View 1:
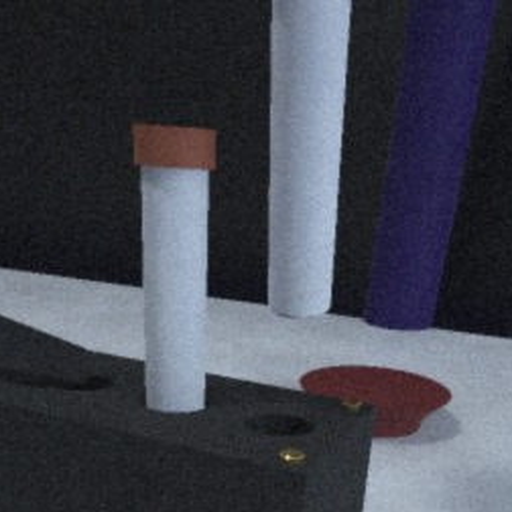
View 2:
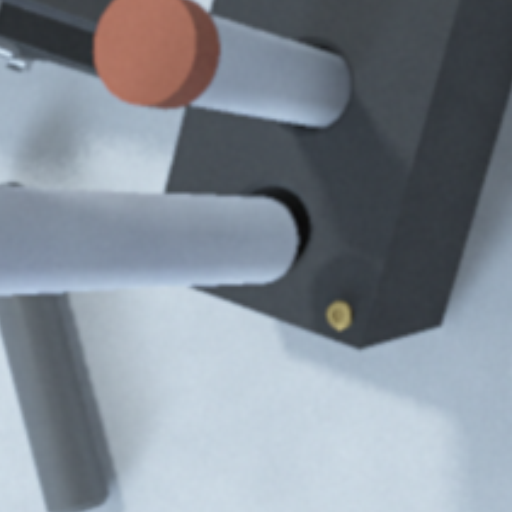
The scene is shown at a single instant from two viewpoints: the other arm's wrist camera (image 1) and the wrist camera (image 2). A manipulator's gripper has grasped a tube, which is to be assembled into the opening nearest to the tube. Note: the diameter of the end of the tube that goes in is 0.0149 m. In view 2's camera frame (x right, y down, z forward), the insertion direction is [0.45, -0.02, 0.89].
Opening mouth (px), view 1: x=279, y=420
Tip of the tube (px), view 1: x=299, y=308
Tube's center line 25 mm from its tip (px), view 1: x=303, y=200
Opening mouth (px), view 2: x=269, y=227
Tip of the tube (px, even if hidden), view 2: x=265, y=240
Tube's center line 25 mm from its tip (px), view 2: x=174, y=240
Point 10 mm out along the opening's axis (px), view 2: x=248, y=228
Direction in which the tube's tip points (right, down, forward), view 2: [0.61, 0.00, 0.79]
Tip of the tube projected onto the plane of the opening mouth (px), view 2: x=320, y=237
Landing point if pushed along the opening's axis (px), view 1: x=291, y=407
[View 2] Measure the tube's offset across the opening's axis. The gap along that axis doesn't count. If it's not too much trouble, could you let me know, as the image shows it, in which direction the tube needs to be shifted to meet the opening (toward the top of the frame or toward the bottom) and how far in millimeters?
Toward the top of the frame, 2.3 mm
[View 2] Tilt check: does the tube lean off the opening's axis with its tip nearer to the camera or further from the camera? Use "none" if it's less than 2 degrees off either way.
Nearer
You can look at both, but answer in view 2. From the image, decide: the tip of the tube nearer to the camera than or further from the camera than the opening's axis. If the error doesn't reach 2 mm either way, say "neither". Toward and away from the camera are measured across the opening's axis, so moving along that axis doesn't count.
Nearer
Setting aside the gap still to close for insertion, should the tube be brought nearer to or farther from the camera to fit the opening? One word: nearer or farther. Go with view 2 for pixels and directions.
farther
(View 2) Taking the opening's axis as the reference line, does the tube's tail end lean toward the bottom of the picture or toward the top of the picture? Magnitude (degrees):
1 degree up
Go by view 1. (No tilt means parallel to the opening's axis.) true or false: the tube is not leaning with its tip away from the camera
false
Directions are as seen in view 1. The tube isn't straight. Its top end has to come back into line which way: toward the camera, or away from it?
away
